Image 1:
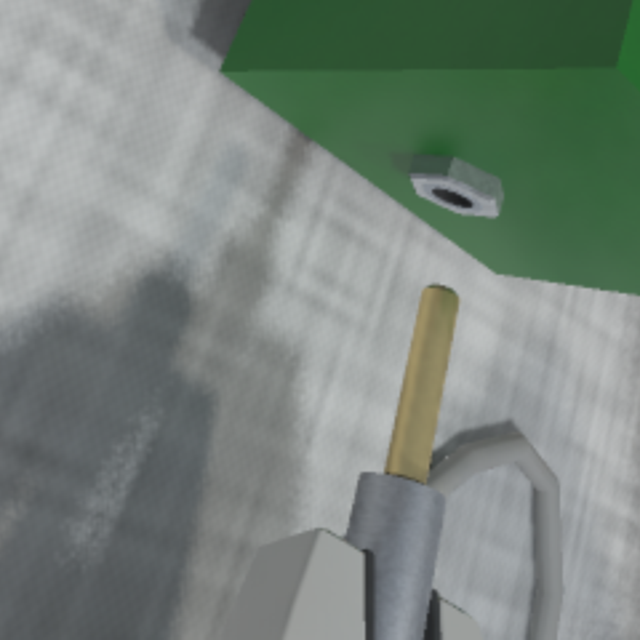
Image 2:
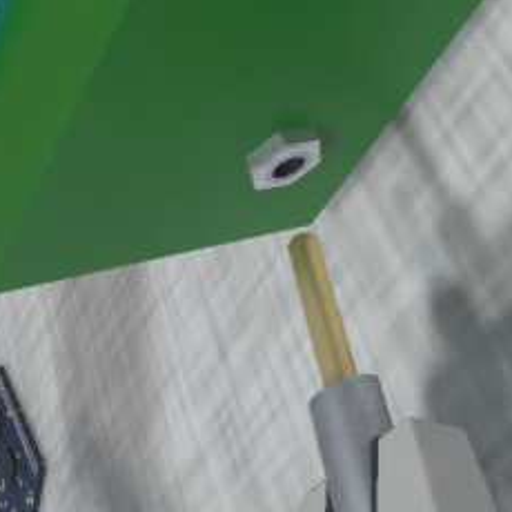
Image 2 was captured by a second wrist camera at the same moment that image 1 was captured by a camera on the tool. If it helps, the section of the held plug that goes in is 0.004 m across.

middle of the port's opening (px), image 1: (452,197)
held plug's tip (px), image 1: (442,289)
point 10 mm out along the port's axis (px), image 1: (423,290)
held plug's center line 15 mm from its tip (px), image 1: (410,451)
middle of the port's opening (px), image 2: (288,167)
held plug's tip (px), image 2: (301,238)
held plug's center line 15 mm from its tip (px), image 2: (336,363)
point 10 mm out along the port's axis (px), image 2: (318,236)
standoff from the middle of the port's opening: 9.7 mm
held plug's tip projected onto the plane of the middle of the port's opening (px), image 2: (272,170)
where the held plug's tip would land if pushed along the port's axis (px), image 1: (469,199)
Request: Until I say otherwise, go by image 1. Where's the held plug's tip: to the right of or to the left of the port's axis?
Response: right
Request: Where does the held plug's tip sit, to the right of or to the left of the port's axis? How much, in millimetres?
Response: 1.8 mm right
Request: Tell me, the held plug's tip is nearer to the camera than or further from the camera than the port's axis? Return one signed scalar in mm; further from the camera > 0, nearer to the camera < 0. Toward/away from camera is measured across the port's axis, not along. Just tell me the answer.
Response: -1.7
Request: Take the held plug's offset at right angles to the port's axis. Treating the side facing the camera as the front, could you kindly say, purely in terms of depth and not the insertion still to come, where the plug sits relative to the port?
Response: In front of it
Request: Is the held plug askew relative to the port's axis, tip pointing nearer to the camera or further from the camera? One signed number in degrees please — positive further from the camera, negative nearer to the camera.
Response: 6
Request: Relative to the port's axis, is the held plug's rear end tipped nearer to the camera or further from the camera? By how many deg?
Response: 6° nearer
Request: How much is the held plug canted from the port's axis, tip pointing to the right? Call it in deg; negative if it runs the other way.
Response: -6
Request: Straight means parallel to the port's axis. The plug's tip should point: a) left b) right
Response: b
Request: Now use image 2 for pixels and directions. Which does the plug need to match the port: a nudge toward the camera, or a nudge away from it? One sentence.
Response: It needs a nudge away from the camera.
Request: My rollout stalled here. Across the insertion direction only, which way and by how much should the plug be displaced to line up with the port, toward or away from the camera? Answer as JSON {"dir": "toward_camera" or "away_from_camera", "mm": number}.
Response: {"dir": "away_from_camera", "mm": 1.4}
